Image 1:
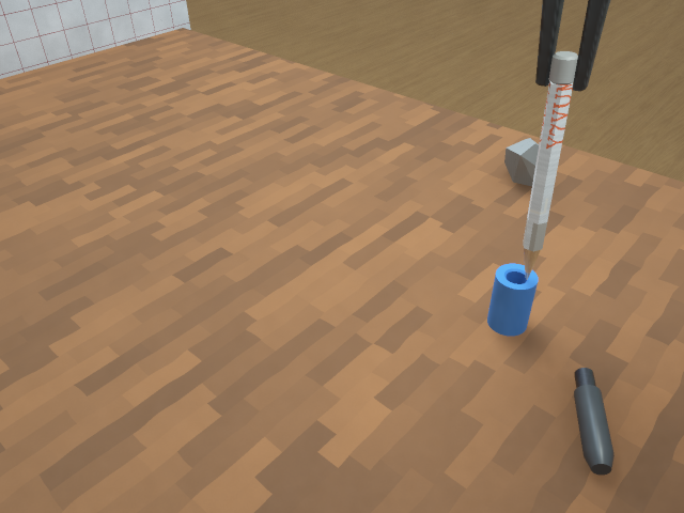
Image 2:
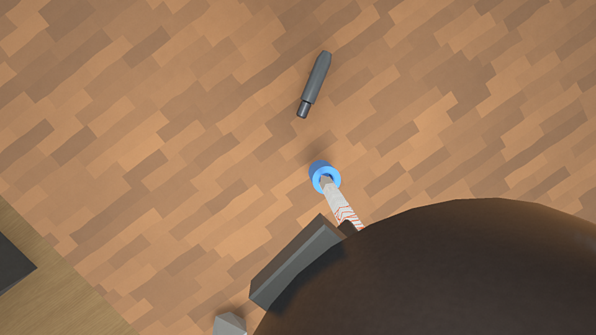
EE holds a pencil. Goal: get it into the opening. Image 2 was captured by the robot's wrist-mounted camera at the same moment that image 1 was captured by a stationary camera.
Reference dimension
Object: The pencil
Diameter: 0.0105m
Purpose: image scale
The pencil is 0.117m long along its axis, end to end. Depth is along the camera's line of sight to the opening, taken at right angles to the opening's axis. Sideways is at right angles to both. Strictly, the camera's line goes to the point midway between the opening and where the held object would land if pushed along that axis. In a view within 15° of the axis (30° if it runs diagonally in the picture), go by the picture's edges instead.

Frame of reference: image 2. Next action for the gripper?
Tilt the pencil's back end 3° toward the top of the picture, pivoting on its leading end. Move the pencil 3.8 mm to the right and 3.8 mm toward the bottom of the picture. Then slide it straight in.

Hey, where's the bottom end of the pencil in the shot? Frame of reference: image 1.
(526, 279)

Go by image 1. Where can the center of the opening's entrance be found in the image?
(516, 276)

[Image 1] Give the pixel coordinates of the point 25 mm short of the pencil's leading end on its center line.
(533, 239)

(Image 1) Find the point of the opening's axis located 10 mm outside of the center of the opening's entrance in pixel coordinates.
(519, 261)

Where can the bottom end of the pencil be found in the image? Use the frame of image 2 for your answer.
(321, 175)

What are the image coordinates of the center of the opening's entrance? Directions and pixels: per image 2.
(326, 180)

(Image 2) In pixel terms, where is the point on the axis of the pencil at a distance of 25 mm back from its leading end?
(327, 184)

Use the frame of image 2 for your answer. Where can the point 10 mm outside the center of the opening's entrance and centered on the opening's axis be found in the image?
(328, 183)

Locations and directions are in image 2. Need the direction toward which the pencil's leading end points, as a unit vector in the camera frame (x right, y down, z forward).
[-0.07, -0.23, 0.97]

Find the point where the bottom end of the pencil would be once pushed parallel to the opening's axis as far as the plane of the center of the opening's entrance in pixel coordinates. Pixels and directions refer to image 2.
(321, 175)

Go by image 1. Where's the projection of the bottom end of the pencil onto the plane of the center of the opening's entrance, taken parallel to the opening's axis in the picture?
(526, 279)
